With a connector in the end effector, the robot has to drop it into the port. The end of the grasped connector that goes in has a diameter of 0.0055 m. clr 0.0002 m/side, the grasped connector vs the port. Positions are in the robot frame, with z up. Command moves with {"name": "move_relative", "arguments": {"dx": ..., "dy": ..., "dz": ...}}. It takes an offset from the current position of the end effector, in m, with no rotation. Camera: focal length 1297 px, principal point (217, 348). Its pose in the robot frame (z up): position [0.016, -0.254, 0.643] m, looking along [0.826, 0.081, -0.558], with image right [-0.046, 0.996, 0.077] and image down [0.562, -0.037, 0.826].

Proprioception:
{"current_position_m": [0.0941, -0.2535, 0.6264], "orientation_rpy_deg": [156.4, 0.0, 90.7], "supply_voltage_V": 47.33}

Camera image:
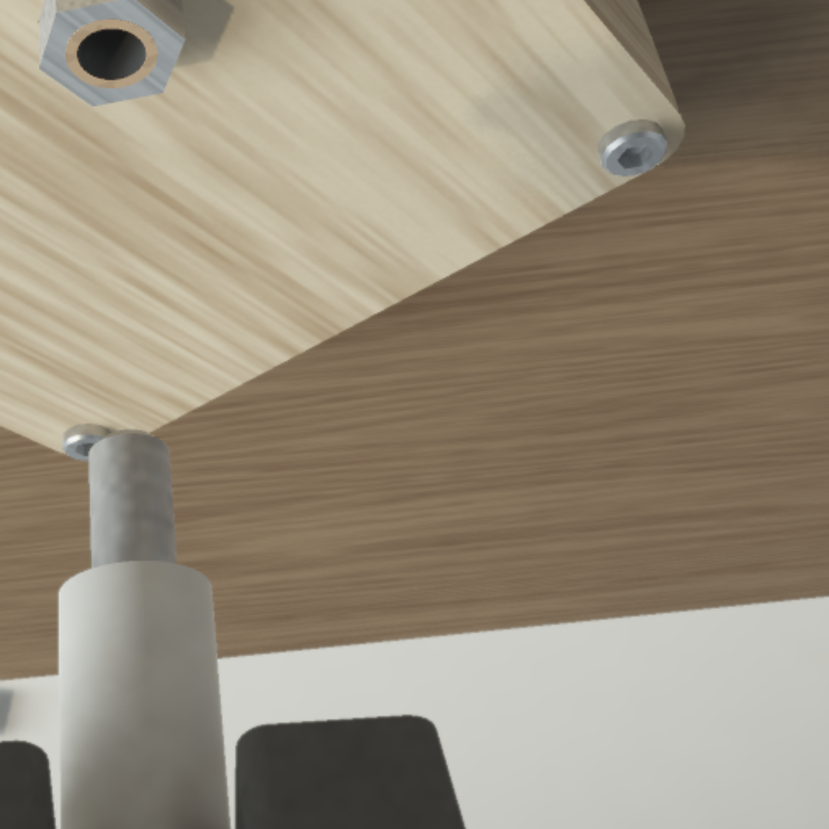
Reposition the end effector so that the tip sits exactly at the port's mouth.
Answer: {"name": "move_relative", "arguments": {"dx": 0.0001, "dy": 0.0000, "dz": -0.0381}}
